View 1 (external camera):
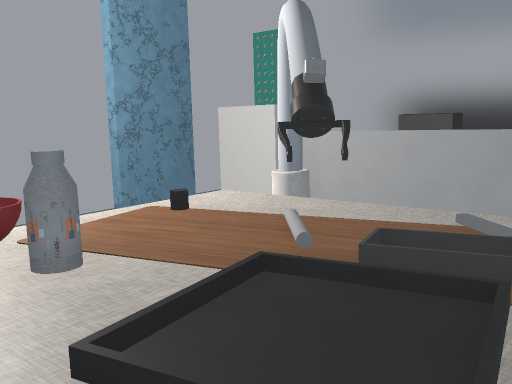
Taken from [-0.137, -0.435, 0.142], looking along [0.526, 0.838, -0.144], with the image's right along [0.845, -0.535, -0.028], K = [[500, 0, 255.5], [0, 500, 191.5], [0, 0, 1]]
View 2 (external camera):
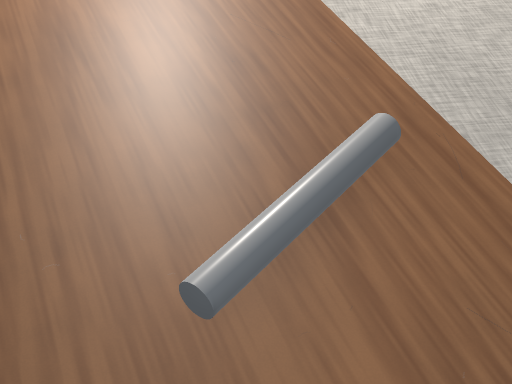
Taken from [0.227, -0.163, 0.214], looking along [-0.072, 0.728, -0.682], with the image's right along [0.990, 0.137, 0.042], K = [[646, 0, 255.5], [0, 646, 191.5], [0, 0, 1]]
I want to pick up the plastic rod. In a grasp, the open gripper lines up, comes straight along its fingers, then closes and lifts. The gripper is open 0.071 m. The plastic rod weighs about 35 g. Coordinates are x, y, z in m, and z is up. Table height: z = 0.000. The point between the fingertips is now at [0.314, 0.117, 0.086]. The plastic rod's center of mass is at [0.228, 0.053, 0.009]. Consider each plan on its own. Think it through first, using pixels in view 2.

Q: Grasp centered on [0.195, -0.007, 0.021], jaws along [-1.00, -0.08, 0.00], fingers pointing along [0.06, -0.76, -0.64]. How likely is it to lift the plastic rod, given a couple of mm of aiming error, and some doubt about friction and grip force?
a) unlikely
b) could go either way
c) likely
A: Open fingertips: [116, 269] and [300, 282]
Their height above the table: 0.021 m
Way in: clear.
The fingers overlap it by 0.004 m from their tips.
They meet a corner or a slope.
That's too steep for friction to hold.
Answer: a

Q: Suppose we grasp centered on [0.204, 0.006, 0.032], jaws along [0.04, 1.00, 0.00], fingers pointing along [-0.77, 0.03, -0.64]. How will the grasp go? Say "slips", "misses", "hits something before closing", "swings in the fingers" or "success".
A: Open fingertips: [218, 307] and [254, 174]
Their height above the table: 0.032 m
Way in: clear.
Between the pads: nothing. They close 0.012 m to the side of it.
Answer: misses

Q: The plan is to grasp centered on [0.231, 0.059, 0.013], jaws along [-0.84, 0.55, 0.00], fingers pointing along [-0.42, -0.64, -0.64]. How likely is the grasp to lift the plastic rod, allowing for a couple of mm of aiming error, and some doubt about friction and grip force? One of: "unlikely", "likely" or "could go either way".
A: Open fingertips: [254, 153] and [376, 225]
Their height above the table: 0.013 m
Way in: clear.
The fingers overlap it by 0.016 m from their tips.
Width at the pads: 0.017 m
Once gripped, the pads press on it head-on.
Weight: about 35 g
Center of mass: [304, 202]
The pads can hold that.
Answer: likely

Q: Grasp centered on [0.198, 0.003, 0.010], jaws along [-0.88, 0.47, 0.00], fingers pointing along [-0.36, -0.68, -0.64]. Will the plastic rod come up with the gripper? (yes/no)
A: Open fingertips: [155, 236] and [294, 320]
Their height above the table: 0.010 m
Way in: clear.
The fingers overlap it by 0.021 m from their tips.
Width at the pads: 0.018 m
Once gripped, the pads press on it head-on.
Weight: about 35 g
Center of mass: [304, 202]
The pads can hold that.
Answer: yes

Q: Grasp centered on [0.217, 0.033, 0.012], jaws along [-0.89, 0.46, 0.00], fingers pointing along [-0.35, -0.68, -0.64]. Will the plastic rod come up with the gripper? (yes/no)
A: Open fingertips: [210, 191] and [346, 263]
Their height above the table: 0.012 m
Way in: clear.
The fingers overlap it by 0.018 m from their tips.
Width at the pads: 0.018 m
Once gripped, the pads press on it about 5° from head-on.
Weight: about 35 g
Center of mass: [304, 202]
The pads can hold that.
Answer: yes
